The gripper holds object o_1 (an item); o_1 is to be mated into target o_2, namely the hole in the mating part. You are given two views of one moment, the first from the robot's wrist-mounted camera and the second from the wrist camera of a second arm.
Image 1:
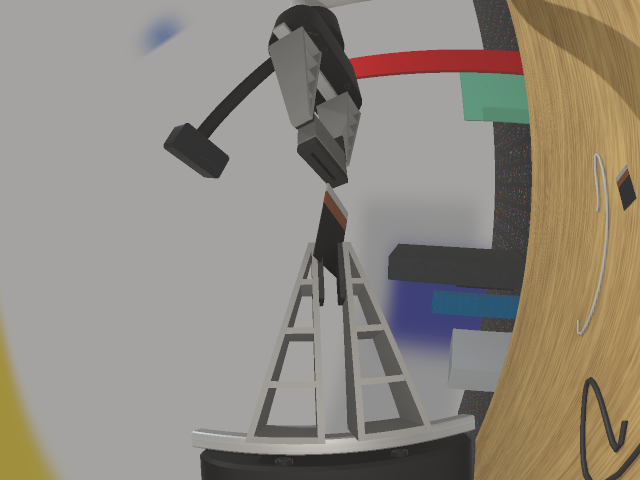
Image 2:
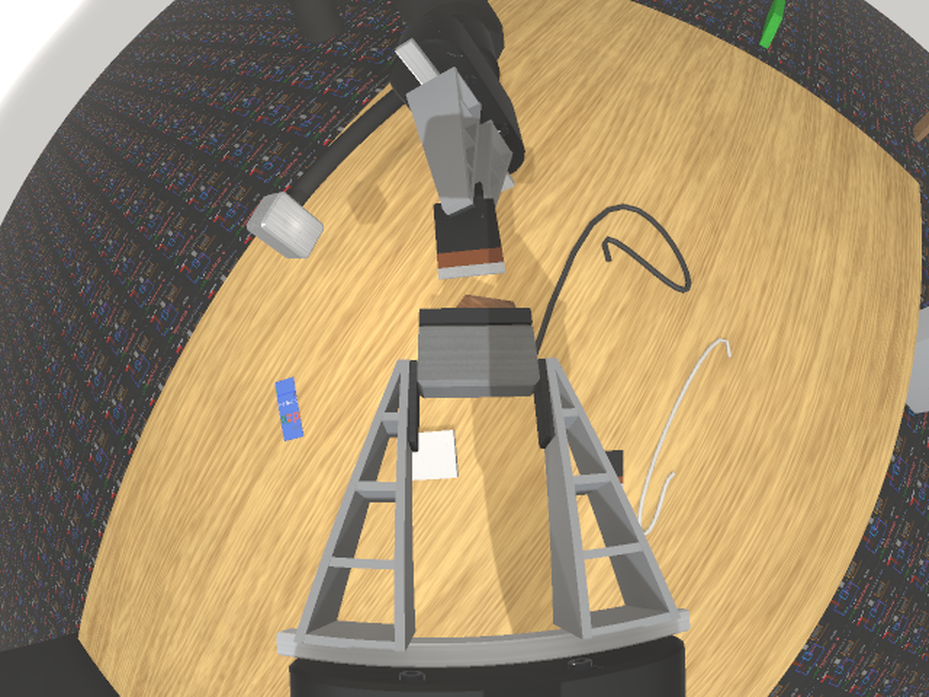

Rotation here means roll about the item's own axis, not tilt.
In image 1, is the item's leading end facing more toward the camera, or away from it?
away
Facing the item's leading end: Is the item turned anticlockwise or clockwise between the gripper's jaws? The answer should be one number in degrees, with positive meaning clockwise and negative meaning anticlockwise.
28
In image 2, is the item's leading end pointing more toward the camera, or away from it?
toward
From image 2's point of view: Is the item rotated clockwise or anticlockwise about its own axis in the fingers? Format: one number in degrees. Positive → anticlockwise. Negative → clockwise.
-28
